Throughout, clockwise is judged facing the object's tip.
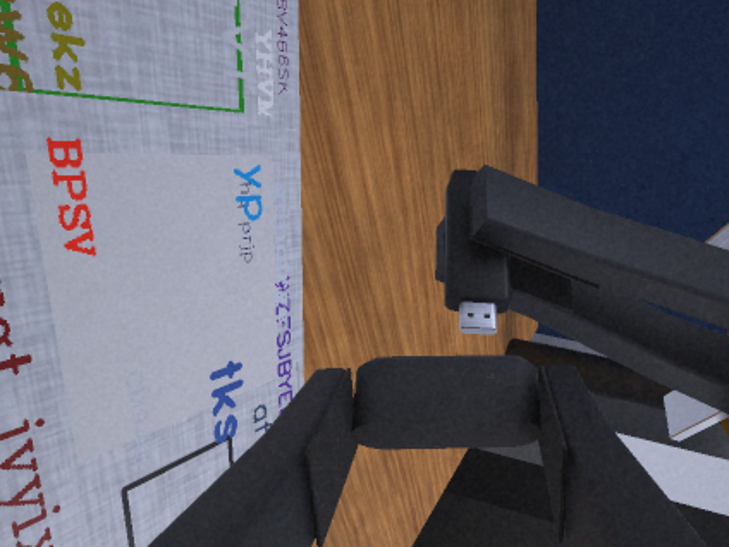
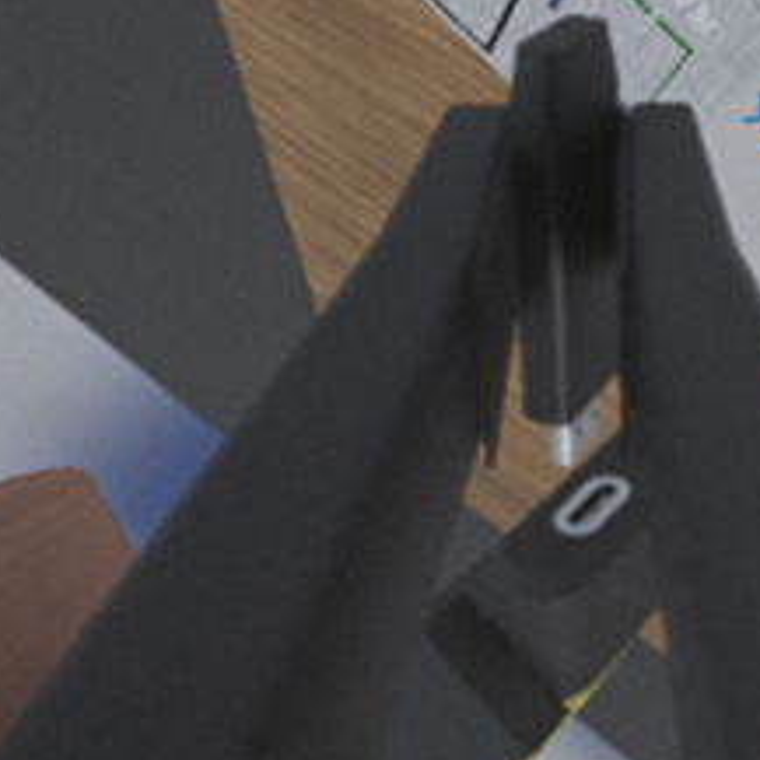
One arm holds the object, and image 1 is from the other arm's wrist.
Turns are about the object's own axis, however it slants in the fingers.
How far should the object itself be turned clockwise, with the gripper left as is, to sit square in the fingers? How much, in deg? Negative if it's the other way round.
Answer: +24

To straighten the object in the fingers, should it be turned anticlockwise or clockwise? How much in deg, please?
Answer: clockwise, 24°

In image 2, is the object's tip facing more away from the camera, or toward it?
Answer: away
